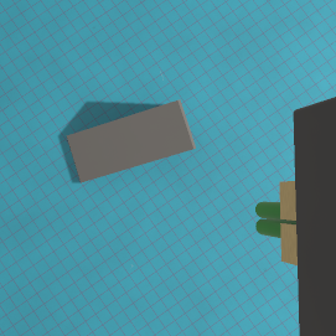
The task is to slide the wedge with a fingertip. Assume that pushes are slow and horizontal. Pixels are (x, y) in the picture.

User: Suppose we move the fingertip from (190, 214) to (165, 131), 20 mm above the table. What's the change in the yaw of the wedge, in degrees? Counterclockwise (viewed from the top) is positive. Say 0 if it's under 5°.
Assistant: 29

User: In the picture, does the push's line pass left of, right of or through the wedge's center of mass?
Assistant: Right of it

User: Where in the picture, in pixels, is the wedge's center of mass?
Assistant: (143, 138)
